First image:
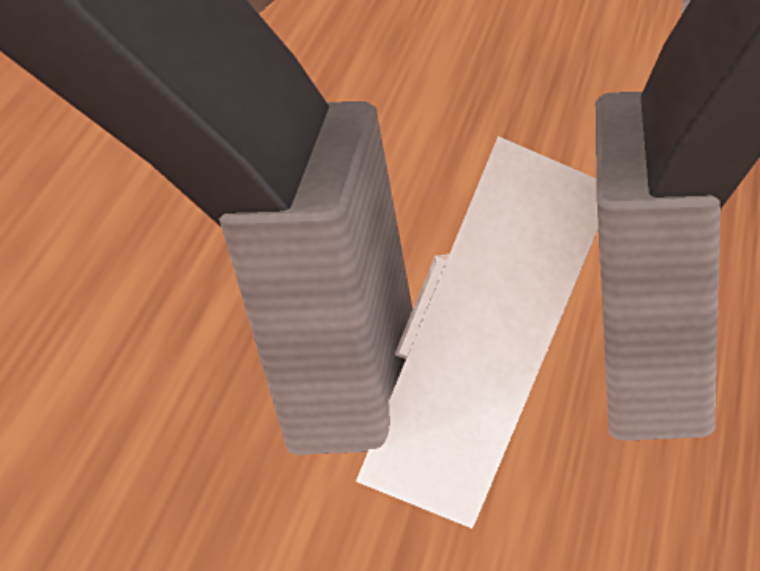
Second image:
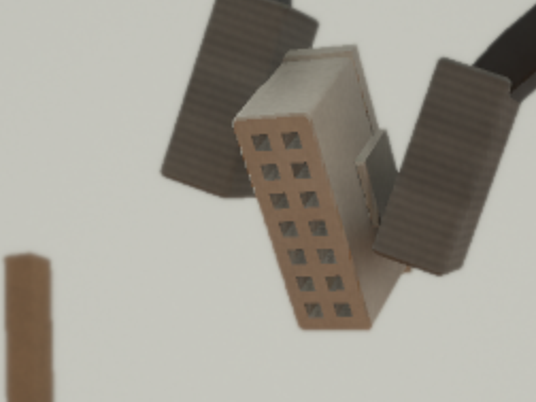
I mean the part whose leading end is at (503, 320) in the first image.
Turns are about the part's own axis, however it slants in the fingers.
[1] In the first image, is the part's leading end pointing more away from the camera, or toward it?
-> away
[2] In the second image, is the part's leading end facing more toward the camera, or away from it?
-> toward
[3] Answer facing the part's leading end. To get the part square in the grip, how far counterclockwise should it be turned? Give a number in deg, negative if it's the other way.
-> -25
